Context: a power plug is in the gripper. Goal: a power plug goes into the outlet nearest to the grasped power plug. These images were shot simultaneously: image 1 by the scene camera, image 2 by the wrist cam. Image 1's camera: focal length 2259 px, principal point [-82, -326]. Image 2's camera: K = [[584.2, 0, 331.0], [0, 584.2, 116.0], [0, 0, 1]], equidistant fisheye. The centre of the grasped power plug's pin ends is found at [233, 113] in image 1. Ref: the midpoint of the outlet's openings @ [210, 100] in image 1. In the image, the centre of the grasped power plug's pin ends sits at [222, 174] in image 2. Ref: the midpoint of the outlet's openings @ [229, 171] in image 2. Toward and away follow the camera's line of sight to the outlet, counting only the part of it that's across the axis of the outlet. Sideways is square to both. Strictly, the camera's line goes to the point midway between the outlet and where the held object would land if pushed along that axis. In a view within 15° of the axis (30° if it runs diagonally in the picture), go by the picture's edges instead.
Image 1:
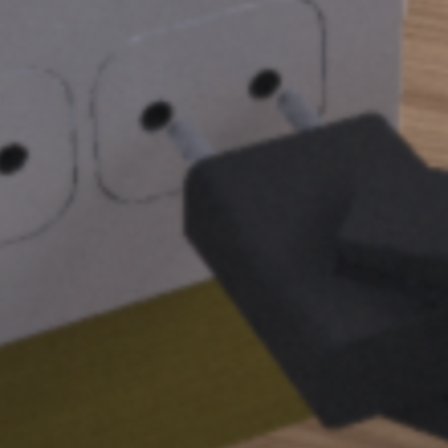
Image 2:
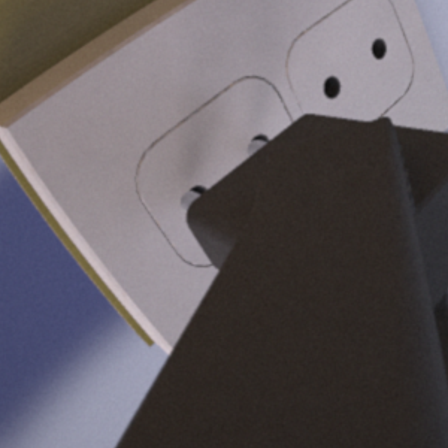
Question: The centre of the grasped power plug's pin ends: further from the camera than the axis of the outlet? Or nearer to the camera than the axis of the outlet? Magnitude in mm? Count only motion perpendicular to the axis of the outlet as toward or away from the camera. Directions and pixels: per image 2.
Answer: nearer, 3.1 mm
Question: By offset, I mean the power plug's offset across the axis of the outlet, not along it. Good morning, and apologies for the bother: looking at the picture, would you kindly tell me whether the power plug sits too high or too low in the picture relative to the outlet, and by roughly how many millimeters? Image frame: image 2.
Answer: Too low, by 1.1 mm
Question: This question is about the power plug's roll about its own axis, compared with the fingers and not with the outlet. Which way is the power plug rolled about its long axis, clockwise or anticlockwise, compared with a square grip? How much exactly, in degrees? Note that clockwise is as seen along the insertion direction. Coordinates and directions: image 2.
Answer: 0 degrees
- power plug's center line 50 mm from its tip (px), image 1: [397, 314]
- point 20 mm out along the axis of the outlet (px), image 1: [270, 174]
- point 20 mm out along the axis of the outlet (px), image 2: [282, 189]
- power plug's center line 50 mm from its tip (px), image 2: [392, 230]
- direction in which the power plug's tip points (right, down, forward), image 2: [-0.65, -0.09, 0.75]
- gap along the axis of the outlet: 2.3 mm
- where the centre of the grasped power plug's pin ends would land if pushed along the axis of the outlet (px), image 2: [216, 172]
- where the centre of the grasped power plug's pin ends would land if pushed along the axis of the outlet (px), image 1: [226, 105]
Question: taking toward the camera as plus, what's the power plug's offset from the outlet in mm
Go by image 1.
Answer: -3.0 mm
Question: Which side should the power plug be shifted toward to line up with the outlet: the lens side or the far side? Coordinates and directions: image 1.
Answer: the lens side
